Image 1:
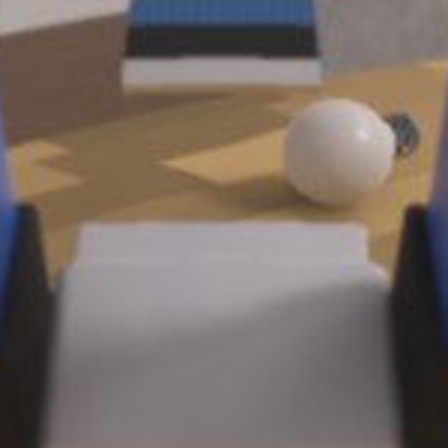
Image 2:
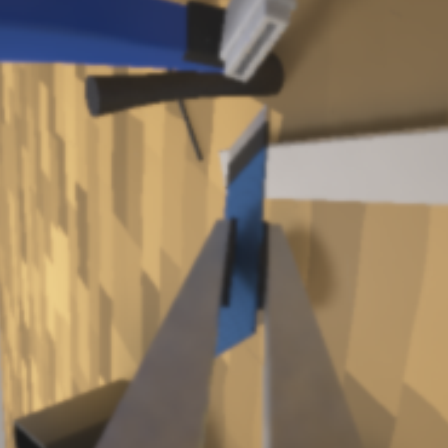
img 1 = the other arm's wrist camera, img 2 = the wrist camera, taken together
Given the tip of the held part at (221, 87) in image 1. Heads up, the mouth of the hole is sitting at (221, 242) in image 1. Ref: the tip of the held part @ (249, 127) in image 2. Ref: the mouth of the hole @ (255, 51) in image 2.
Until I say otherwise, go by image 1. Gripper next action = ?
It's lined up and straight, so slide it straight in.
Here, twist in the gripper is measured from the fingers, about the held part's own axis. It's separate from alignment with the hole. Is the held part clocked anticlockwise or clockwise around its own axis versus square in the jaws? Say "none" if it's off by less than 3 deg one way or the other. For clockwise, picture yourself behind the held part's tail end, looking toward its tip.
clockwise
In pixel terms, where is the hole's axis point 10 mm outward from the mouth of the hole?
(221, 162)
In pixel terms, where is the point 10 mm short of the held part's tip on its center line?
(221, 27)
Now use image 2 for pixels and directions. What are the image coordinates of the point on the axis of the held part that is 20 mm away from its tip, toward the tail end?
(242, 215)
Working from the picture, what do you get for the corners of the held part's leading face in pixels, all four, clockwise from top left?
(266, 103), (271, 105), (234, 149), (229, 148)
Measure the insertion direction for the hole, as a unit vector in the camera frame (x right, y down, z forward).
[0.06, -0.78, 0.62]
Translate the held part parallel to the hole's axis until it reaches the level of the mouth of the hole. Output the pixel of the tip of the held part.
(256, 51)
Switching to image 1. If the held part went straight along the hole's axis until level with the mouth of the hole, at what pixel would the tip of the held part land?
(221, 244)
